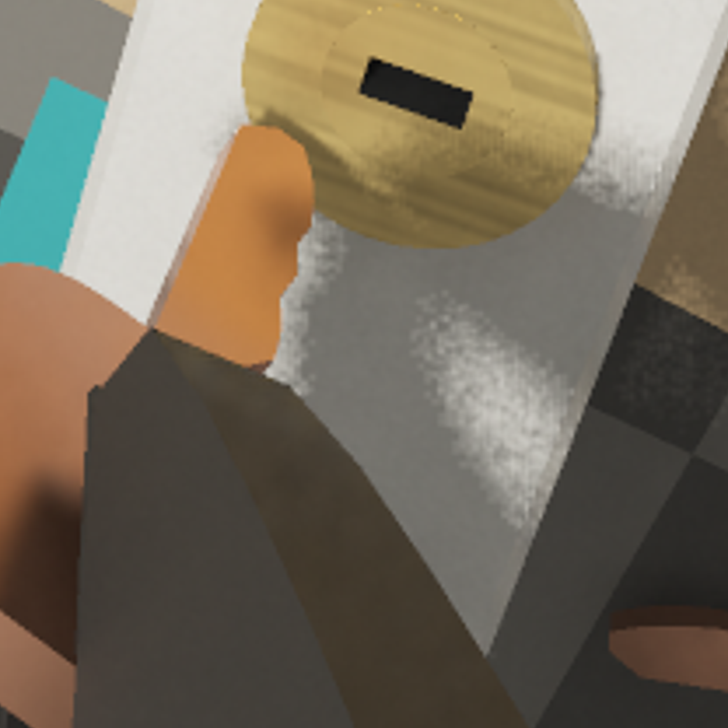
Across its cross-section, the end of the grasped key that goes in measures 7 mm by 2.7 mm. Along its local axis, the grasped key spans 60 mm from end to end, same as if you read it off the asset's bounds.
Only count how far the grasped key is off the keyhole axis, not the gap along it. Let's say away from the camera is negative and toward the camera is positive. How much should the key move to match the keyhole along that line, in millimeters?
+6 mm

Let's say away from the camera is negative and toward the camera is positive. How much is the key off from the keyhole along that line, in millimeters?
-6 mm

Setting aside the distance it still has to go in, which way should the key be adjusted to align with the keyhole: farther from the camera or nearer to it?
Nearer

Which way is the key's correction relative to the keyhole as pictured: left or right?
Right

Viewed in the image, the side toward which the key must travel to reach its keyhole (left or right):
Right

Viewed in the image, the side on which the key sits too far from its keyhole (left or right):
Left

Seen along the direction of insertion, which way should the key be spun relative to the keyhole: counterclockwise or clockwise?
It should be spun counterclockwise.

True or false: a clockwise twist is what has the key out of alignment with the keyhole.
True

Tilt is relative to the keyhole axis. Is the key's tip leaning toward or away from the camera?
It's leaning away from the camera.
